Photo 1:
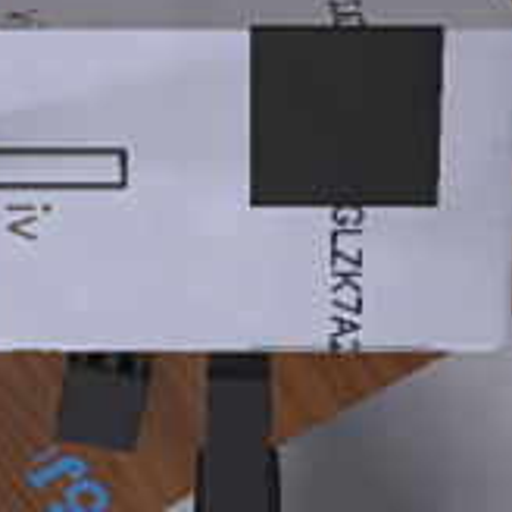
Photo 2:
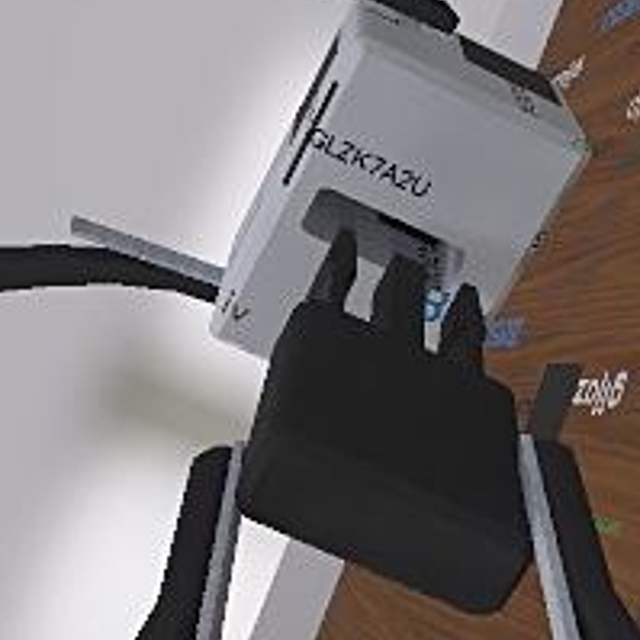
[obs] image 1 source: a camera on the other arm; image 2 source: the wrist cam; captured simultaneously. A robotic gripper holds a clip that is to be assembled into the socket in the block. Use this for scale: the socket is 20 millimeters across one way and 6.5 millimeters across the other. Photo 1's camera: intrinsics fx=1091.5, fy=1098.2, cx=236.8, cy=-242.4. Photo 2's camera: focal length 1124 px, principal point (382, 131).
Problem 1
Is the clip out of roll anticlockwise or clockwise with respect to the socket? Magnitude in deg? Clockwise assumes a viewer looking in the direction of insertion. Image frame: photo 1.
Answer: anticlockwise, 1°
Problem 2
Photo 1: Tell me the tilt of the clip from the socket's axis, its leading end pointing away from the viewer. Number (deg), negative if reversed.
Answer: 3
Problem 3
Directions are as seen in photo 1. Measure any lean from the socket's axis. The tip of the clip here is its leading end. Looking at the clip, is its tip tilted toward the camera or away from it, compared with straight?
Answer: away
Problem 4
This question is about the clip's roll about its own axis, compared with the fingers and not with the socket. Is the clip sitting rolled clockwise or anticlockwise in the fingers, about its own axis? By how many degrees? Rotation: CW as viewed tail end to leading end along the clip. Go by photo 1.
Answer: clockwise, 27°
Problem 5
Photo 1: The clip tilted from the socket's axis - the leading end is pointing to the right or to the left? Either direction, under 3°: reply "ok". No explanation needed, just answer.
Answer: ok
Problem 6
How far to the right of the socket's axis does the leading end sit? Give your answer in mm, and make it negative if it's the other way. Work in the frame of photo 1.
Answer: -0.1
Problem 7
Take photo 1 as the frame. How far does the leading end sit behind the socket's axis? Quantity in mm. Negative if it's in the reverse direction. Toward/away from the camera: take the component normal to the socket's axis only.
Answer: 1.9
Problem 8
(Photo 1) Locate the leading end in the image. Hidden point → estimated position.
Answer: (239, 316)
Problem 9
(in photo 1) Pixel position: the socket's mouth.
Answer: (240, 251)
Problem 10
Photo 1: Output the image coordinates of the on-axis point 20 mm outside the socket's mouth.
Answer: (240, 444)
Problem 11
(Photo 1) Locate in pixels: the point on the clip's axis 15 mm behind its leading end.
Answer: (237, 461)
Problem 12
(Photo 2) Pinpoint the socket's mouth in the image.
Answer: (384, 241)
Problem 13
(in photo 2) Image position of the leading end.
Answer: (399, 277)
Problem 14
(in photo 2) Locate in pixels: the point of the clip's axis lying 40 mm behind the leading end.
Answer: (386, 493)
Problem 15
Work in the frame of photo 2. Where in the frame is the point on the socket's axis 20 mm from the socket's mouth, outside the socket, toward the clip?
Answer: (385, 321)
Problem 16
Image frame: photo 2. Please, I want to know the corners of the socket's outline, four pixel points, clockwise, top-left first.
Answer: (321, 184), (470, 252), (445, 296), (297, 229)
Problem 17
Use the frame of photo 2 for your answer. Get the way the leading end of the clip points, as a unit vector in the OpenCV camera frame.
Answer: [0.04, -0.31, 0.95]
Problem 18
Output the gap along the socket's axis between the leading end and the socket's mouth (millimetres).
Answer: 8.0 mm
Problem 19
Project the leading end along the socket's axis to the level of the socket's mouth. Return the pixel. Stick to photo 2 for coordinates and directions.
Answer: (397, 247)
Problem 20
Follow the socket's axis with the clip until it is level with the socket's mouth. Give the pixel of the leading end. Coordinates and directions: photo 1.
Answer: (239, 239)
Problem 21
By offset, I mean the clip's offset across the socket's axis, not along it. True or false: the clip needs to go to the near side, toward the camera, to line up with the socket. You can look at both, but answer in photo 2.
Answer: True
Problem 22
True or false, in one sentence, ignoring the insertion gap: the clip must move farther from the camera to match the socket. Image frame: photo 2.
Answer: False, it must not move farther from the camera.
